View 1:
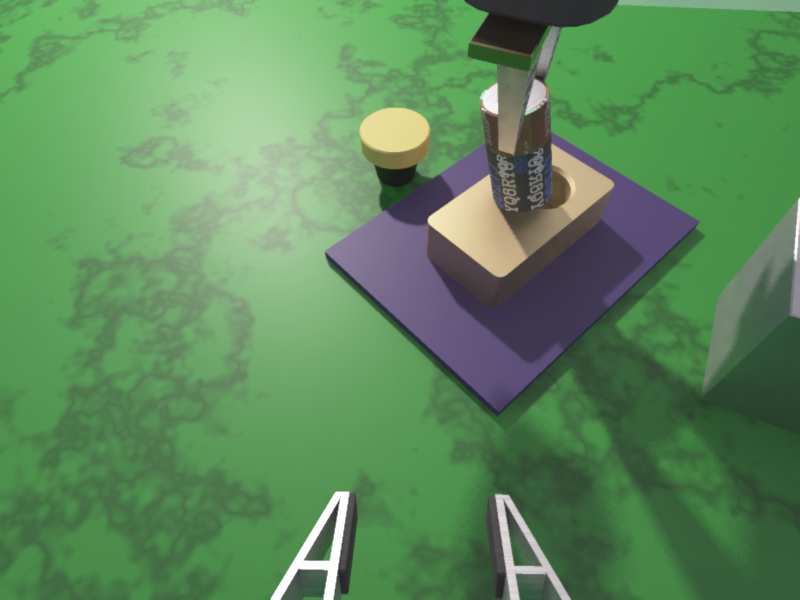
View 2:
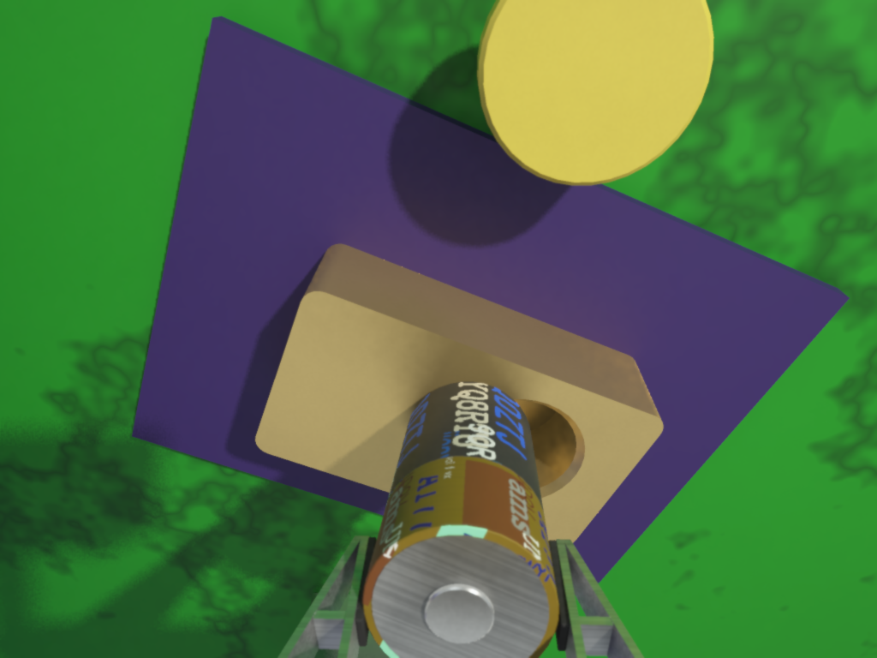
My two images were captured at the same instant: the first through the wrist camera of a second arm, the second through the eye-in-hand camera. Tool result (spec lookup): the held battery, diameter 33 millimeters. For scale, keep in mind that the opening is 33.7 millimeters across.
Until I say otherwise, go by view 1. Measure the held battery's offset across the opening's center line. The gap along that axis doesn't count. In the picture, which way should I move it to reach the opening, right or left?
right
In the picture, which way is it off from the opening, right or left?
left
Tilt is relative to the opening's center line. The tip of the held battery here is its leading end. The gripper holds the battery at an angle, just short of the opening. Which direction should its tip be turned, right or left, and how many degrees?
Left, 13.4 degrees
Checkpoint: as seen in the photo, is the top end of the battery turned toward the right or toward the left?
left
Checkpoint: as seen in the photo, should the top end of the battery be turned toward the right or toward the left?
right
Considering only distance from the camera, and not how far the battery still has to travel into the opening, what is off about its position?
It is too close to the camera
